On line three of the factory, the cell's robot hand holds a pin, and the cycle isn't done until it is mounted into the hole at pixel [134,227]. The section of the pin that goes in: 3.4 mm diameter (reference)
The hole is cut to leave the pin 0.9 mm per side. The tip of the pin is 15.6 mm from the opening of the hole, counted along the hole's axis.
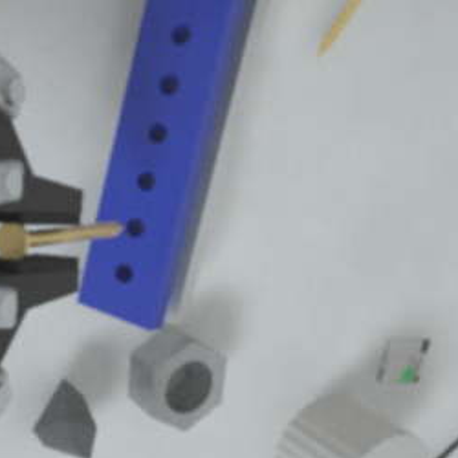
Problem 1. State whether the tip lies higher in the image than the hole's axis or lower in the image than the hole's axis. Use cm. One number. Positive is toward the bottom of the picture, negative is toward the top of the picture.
-0.01

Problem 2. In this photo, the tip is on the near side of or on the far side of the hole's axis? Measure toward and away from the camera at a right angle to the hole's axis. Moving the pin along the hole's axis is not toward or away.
Near side

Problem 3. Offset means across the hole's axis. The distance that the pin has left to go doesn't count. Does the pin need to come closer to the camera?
No.

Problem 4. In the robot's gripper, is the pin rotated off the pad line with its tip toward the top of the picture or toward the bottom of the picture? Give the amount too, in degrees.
3 deg up

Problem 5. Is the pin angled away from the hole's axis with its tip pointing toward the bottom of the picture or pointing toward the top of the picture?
Up

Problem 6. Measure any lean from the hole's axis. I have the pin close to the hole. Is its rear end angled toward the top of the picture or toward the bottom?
Bottom

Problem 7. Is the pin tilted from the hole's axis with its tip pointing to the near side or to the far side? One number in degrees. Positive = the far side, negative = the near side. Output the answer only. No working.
0

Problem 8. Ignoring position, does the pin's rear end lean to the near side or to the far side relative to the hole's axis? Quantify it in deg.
0 deg

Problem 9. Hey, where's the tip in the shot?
[123, 227]

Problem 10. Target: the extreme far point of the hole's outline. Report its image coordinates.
[125, 227]

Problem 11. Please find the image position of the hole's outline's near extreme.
[143, 227]

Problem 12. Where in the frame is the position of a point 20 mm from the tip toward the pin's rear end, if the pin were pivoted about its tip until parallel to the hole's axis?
[80, 229]

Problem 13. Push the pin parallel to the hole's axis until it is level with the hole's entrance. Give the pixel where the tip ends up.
[152, 226]
